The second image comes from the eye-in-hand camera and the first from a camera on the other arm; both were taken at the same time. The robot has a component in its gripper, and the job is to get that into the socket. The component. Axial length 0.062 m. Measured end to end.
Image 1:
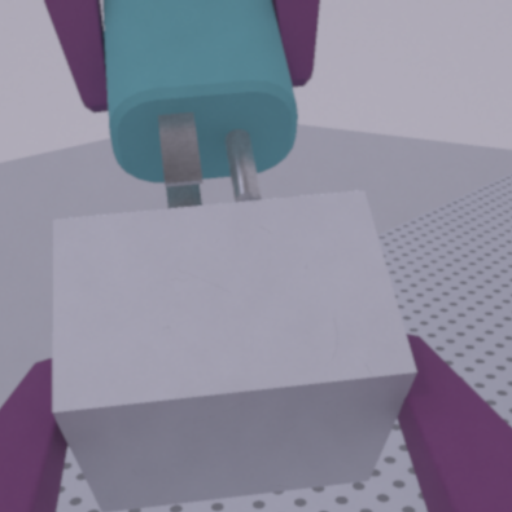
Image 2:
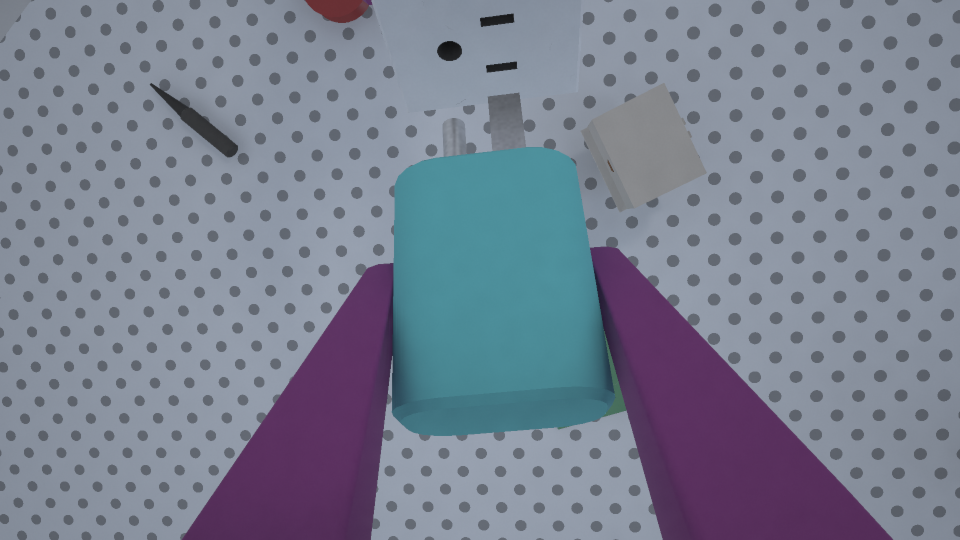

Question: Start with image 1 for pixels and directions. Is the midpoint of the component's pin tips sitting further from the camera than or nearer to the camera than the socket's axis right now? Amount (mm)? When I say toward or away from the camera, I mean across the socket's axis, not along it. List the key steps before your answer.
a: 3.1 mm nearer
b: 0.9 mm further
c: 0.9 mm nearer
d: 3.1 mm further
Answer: Image 1: tip at [215, 206], socket at [225, 279]
Image 2: tip at [481, 120], socket at [476, 47]
Let g be the gap along the axis, d the offset away from image 1's camera, and s the offset to the right in image 1
s ≈ 0.1 mm
In image 1 it looks 12.7 mm out along the axis: 0.81 g - 0.59 d = 12.7
In image 2 it looks 14.2 mm out along the axis: 0.66 g + 0.75 d - 0.02 s = 14.2
Solving: g = 18.0 mm, d = 3.1 mm
=> d
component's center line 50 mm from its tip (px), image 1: [189, 27]
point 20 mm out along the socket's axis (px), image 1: [212, 185]
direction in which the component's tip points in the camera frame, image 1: [0.12, 0.85, -0.51]
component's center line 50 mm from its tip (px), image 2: [499, 348]
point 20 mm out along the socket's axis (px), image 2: [481, 117]
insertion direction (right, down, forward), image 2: [-0.06, -0.89, 0.46]
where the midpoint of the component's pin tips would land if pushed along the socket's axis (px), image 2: [476, 59]
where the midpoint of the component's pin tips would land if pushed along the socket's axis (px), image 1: [227, 290]
